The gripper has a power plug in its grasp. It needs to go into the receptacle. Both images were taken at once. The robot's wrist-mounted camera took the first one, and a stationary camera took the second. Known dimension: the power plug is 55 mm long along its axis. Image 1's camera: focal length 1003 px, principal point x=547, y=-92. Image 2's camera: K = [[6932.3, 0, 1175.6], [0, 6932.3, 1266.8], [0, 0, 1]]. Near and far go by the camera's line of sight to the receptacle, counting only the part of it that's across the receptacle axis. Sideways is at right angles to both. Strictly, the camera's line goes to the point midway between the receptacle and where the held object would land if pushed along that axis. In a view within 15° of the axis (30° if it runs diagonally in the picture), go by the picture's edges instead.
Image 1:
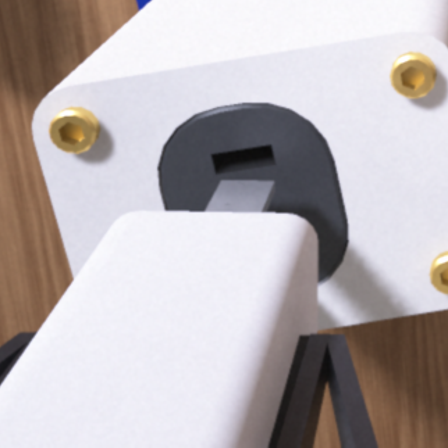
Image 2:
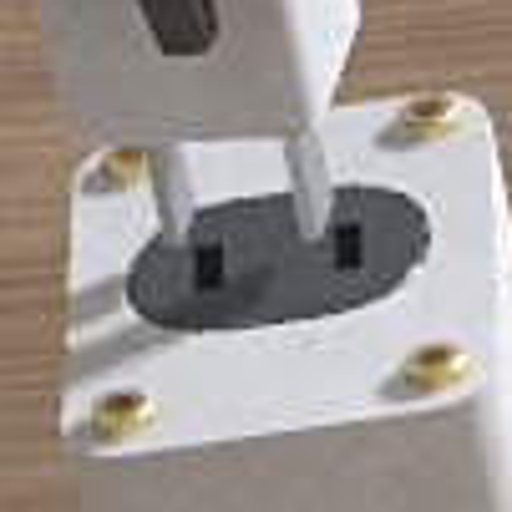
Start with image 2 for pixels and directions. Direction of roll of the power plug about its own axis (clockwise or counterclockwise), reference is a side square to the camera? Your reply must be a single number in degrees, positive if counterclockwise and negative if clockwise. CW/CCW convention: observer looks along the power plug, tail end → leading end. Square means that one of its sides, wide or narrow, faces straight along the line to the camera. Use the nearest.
-19
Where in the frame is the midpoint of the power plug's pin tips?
x=250, y=226
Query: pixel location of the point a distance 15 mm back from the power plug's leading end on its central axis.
x=216, y=82
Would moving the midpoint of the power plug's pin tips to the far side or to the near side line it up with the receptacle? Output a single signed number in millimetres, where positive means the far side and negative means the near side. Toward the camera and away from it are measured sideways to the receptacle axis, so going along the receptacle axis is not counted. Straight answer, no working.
-0.4
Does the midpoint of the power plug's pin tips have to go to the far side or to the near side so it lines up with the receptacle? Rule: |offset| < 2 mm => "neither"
neither
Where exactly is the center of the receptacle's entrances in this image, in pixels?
x=277, y=257
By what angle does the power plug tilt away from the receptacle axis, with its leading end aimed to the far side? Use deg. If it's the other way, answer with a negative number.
1
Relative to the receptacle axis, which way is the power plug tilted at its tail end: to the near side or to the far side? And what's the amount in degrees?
Near side, 1°
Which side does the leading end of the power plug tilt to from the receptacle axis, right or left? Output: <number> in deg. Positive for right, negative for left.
0
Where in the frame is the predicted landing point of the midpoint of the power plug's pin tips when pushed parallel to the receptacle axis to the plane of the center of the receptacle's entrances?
x=258, y=259
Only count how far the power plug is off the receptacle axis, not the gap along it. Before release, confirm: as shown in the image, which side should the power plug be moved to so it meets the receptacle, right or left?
Right
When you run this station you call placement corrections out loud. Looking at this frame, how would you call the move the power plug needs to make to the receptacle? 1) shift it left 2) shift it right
2
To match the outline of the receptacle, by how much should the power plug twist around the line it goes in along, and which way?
Anticlockwise, 12°.
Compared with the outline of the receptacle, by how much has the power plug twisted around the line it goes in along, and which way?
Clockwise, 12°.
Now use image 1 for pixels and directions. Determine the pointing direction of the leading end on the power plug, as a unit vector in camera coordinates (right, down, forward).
[-0.06, -0.21, 0.98]
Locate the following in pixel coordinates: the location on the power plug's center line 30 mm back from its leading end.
x=177, y=399
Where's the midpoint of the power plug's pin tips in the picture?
x=249, y=232
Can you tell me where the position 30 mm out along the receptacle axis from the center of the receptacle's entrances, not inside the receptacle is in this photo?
x=181, y=360
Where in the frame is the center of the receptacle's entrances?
x=254, y=205
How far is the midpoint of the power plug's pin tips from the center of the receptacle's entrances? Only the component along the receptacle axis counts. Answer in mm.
3.4 mm
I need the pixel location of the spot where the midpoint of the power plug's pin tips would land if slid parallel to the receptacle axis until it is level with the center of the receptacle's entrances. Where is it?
x=255, y=217
